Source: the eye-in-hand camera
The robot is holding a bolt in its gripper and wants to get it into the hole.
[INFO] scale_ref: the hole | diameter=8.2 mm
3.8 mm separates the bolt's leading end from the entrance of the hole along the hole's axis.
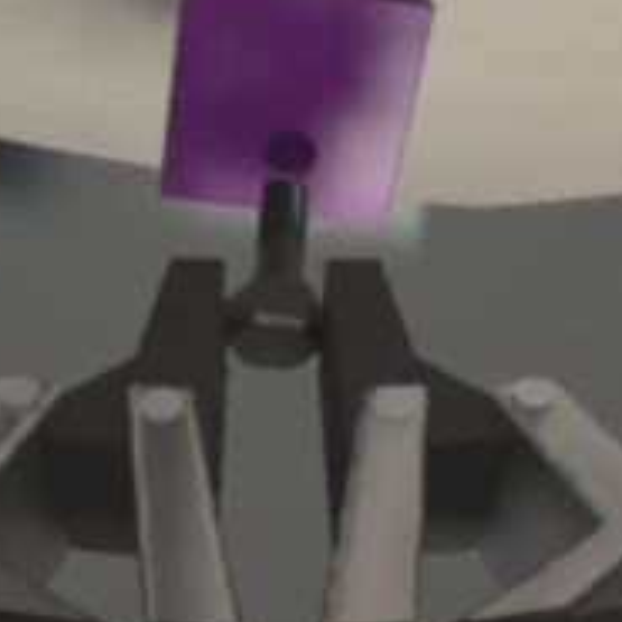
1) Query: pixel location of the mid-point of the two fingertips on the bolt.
[274, 322]
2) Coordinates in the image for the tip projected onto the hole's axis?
[290, 166]
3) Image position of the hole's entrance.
[289, 155]
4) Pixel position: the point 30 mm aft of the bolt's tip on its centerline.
[274, 332]
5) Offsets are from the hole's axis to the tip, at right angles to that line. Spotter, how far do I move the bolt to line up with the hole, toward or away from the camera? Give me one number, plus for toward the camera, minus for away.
+5 mm
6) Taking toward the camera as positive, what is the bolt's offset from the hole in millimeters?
-5 mm
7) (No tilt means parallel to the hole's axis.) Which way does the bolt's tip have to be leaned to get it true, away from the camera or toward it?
Away
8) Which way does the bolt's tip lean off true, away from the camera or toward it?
Toward
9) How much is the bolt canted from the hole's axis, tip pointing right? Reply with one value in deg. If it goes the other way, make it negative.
4
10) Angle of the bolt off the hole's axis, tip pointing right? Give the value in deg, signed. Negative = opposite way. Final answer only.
4
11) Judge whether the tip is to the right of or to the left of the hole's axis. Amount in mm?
left, 1 mm
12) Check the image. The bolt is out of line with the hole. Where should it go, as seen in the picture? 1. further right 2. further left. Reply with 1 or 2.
1
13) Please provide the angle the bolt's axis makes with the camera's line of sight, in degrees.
43 degrees
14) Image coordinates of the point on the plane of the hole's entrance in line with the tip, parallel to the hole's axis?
[284, 180]
